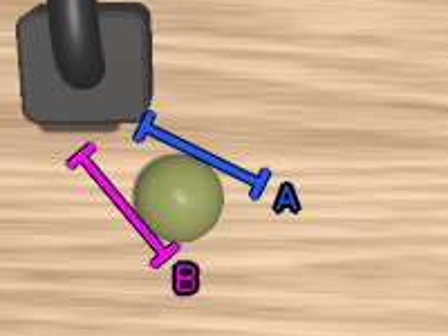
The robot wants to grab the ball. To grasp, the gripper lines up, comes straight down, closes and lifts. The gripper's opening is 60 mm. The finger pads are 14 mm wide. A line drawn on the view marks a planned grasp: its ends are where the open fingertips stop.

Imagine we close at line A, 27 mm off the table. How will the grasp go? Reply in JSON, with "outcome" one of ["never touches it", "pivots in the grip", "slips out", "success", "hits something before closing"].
{"outcome": "slips out"}
